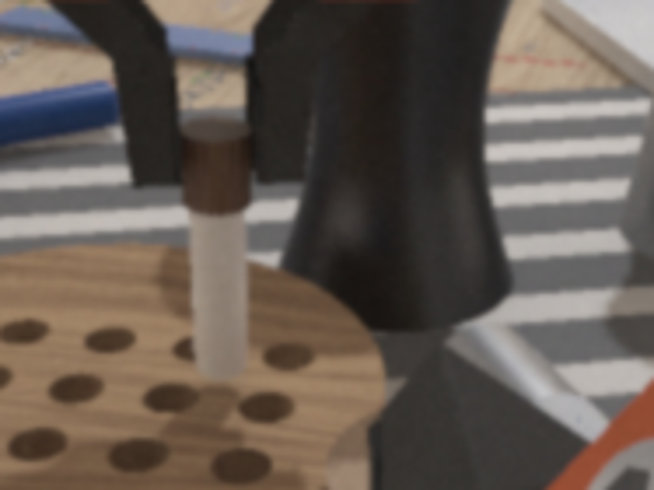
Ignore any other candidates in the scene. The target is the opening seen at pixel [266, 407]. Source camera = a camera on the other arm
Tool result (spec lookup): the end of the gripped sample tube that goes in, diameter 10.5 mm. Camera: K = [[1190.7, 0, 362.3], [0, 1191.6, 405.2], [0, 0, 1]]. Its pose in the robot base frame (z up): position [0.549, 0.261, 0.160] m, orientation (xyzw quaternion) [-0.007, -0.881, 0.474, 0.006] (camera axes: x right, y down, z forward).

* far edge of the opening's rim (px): [265, 391]
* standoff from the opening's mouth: 0.5 cm
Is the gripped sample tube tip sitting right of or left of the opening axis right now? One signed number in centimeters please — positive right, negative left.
-0.9
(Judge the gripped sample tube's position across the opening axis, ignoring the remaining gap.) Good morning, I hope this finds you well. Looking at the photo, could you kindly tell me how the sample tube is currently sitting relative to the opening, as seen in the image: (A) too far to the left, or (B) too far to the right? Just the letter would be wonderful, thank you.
A
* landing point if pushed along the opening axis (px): [223, 389]
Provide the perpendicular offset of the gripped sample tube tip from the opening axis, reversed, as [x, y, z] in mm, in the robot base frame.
[-9.3, 6.9, 0.0]
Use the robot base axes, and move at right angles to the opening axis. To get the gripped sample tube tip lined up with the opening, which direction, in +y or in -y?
+y
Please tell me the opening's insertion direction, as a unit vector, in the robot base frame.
[0.00, 0.00, -1.00]
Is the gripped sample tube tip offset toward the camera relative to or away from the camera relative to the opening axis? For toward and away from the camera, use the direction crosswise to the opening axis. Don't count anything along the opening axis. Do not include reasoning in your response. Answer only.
away
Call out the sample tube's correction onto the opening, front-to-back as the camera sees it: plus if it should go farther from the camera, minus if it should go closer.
-8 mm
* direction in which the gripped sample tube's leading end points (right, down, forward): [-0.04, 0.84, 0.54]
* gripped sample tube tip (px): [221, 367]
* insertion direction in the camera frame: [0.00, 0.83, 0.55]
